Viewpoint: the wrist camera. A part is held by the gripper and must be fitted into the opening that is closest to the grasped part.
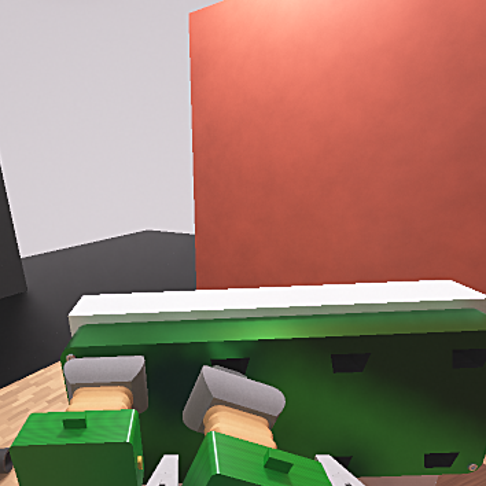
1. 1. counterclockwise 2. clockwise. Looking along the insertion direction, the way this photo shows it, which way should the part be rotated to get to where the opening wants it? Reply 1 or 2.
1

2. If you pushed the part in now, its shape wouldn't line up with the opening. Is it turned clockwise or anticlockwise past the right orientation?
It's turned clockwise past it.

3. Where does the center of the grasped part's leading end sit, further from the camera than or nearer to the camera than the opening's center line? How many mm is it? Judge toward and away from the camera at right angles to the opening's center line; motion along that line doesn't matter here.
further, 0.7 mm
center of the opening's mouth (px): [229, 367]
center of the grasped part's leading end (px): [225, 373]
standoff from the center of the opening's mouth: 2.9 mm
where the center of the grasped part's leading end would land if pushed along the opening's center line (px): [224, 370]
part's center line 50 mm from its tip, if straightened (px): [243, 455]
